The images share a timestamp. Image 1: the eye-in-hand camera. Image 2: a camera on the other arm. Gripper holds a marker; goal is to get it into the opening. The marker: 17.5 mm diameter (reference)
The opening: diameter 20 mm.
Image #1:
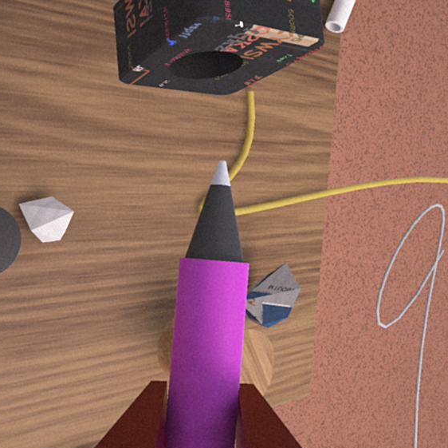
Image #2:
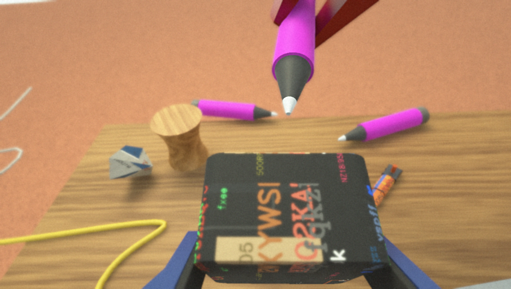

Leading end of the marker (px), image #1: (222, 161)
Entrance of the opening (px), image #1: (206, 65)
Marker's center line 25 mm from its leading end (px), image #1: (214, 259)
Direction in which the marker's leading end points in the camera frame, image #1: [0.08, -0.99, 0.06]
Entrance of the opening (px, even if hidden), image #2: (286, 190)
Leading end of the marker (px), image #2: (288, 113)
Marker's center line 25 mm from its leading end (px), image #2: (292, 71)
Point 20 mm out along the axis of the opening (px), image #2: (283, 138)
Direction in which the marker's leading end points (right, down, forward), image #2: [-0.15, 0.78, -0.61]
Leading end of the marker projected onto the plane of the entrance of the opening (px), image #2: (293, 183)
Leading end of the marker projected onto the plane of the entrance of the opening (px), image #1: (212, 57)
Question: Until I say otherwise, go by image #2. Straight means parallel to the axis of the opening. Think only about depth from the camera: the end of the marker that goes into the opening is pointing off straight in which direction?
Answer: Toward the camera
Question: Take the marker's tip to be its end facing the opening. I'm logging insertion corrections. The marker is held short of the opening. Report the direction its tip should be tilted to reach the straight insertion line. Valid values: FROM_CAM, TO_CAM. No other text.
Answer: FROM_CAM
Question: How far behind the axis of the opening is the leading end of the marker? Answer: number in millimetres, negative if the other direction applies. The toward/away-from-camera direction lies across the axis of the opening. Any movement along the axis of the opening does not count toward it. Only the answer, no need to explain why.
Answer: -5.2
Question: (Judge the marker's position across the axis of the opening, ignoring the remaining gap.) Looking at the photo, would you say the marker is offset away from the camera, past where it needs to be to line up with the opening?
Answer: No
